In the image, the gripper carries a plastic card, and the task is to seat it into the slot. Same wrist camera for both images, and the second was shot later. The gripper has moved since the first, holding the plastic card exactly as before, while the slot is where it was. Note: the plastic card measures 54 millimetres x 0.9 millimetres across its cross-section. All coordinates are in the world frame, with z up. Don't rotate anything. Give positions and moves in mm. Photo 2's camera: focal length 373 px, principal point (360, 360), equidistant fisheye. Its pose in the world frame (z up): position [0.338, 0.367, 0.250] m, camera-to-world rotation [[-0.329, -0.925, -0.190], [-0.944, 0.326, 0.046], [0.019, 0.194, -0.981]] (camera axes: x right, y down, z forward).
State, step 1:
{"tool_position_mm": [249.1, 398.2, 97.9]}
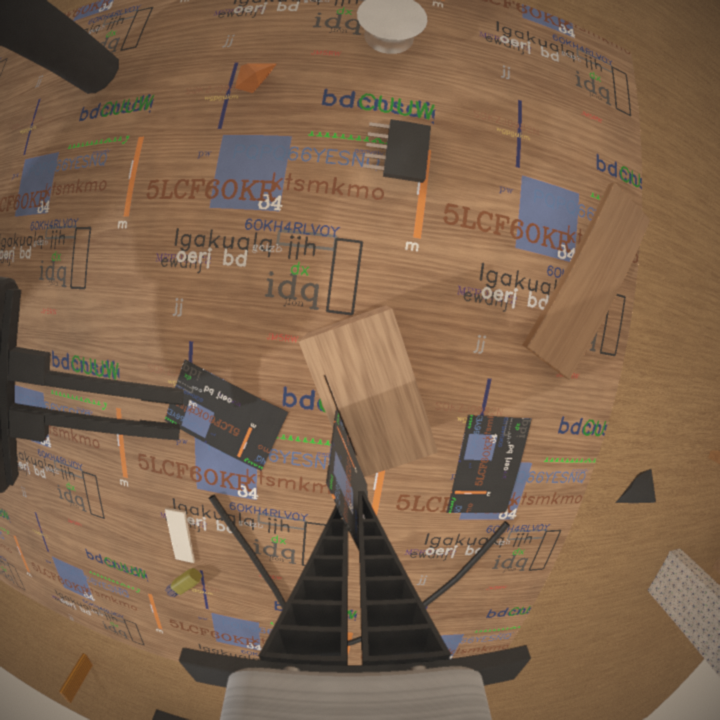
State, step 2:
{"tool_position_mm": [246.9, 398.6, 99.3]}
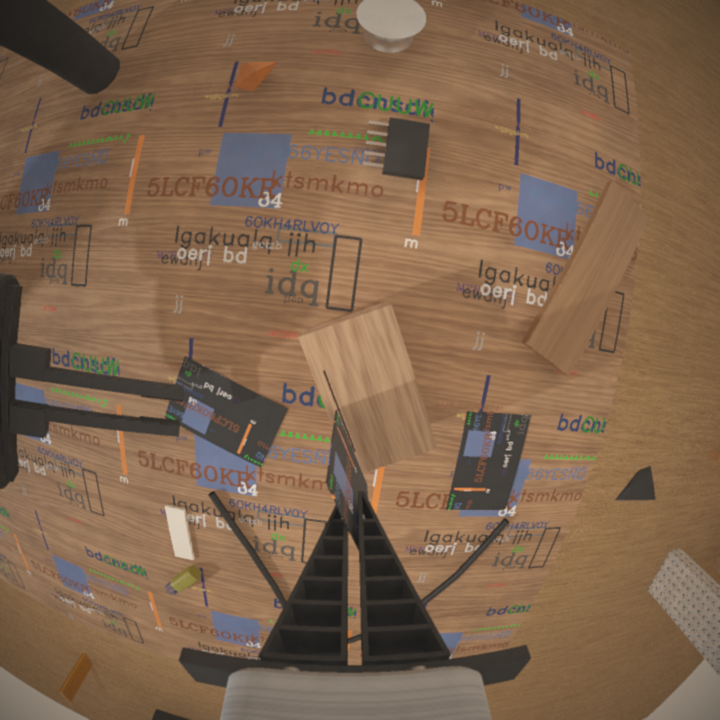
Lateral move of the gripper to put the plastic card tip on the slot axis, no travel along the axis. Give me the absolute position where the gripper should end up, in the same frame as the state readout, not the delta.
[270.7, 397.7, 99.3]
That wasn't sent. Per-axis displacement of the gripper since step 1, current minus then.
[-2.2, 0.4, 1.4]
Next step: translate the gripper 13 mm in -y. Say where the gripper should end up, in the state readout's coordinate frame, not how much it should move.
[246.9, 385.6, 99.3]
